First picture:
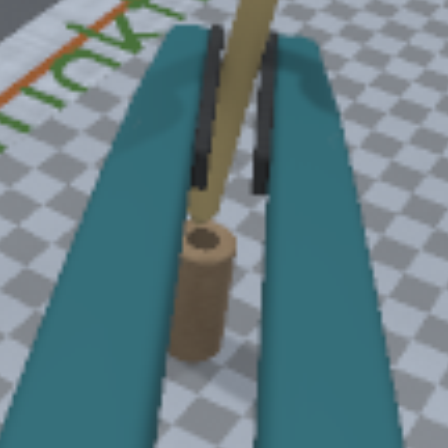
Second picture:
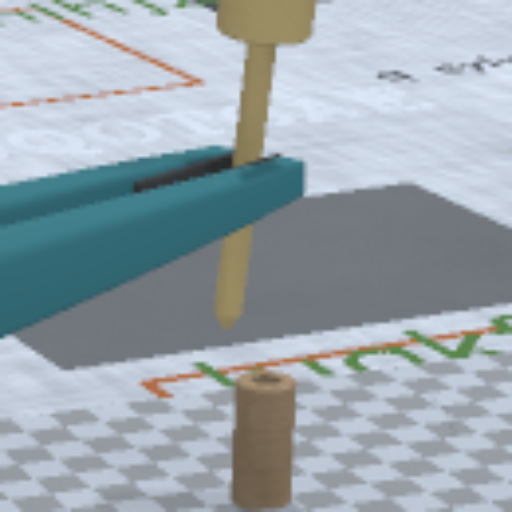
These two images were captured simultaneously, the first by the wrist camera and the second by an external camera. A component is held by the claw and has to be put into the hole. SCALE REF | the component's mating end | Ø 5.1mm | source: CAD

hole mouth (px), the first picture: (203, 239)
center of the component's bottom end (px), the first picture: (197, 223)
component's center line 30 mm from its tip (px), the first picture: (242, 58)
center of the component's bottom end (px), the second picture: (225, 328)
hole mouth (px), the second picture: (265, 379)
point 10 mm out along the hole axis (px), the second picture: (268, 327)
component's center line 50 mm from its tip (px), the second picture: (260, 57)
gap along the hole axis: 12.1 mm
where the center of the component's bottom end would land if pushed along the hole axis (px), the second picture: (223, 392)
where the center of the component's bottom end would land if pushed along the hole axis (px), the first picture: (189, 282)

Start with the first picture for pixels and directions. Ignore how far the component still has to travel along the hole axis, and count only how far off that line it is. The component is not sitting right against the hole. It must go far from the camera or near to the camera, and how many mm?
Far from the camera, by 10.9 mm.

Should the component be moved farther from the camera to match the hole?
Yes

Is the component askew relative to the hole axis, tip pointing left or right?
left

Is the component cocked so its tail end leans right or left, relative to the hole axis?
right

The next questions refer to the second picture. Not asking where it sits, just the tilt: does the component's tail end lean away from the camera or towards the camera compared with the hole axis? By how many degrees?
towards, 4 deg
